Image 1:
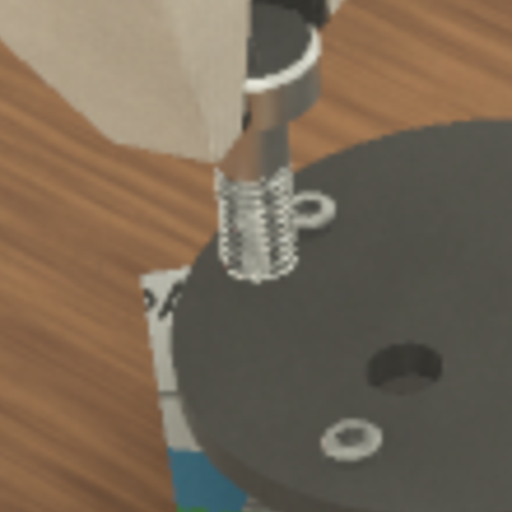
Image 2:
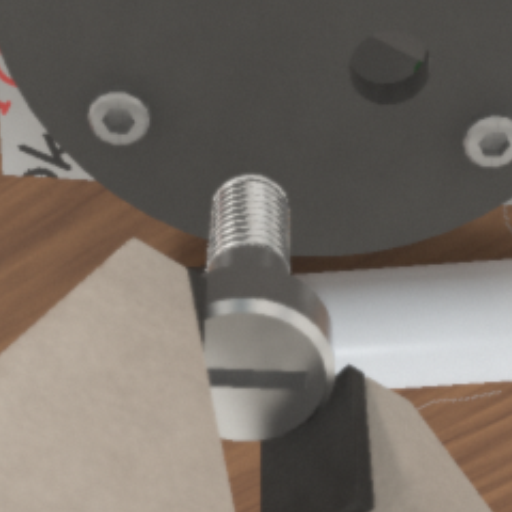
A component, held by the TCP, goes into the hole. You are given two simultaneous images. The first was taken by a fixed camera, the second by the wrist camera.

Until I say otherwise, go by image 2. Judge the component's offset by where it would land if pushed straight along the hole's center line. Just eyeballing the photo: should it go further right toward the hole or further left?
It should go further right.
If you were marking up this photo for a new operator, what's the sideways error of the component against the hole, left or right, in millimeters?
Left, 14.7 mm
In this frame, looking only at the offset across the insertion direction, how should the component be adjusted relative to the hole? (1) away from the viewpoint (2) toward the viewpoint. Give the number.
2
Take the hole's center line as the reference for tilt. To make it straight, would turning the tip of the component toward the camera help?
Yes
